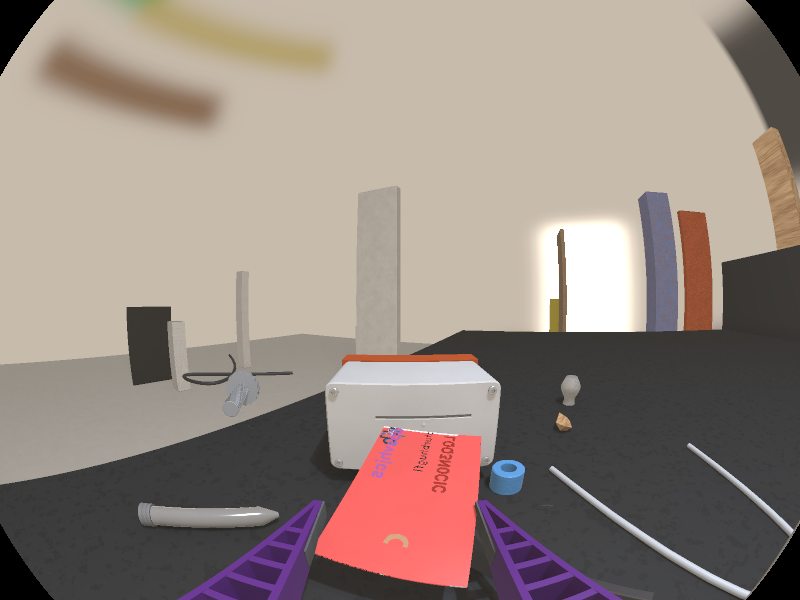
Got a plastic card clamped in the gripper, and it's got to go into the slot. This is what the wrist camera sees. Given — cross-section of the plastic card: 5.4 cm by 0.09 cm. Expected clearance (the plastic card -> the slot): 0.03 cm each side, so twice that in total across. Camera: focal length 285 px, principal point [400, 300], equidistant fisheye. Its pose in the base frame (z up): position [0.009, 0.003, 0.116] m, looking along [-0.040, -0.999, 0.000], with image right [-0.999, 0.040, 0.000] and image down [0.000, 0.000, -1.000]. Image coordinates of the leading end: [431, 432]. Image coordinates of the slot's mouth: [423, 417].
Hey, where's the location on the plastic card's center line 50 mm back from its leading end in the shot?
[410, 501]
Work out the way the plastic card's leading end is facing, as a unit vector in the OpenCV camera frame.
[0.26, -0.20, 0.95]
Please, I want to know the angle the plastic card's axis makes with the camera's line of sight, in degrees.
39°
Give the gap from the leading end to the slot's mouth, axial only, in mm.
8 mm
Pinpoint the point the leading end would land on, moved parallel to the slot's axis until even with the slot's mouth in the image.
[430, 426]
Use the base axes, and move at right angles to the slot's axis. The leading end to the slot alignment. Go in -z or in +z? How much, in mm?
+z, 6 mm
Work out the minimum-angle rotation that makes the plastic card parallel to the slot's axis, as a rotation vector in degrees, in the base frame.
[11, 0, 15]
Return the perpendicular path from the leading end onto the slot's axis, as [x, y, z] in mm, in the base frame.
[3.7, -0.1, 5.7]
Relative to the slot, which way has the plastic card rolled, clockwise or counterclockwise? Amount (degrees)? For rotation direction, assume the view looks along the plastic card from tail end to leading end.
0°
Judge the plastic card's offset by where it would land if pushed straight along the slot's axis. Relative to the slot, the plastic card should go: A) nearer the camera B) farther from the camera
A
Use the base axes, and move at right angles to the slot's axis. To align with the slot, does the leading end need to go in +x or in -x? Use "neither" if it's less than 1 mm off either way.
+x
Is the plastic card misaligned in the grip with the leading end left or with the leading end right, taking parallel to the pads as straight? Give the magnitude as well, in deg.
right, 15°
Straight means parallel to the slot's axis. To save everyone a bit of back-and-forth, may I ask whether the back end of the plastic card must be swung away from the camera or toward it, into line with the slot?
Toward
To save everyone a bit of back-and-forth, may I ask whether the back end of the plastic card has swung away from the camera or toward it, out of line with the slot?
Away
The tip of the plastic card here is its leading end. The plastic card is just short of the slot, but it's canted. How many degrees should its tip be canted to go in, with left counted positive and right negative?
+17°
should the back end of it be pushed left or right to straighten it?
right
